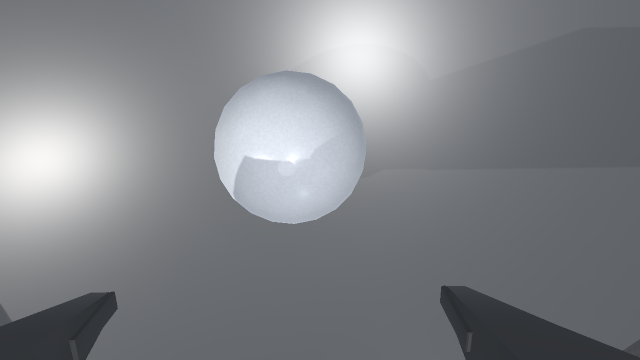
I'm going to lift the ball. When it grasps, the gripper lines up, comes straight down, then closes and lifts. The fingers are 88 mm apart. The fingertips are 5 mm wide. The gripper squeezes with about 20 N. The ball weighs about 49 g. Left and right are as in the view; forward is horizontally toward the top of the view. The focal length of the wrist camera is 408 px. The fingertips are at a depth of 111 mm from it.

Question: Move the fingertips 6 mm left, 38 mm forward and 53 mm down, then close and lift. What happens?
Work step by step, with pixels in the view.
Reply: Open fingertips: (151, 128) and (390, 125)
Their height above the table: 21 mm
Way in: clear.
The fingers overlap it by 32 mm from their tips.
Width at the pads: 52 mm
Once gripped, the pads press on it about 10° from head-on.
Weight: about 49 g
Center of mass: (291, 148), 7 mm horizontally from the middle of where it's gripped
The pads can hold that.
Answer: It's held firmly, and lifts cleanly.

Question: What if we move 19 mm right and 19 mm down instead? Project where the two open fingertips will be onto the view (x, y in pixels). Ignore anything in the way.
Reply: (204, 265) and (482, 260)
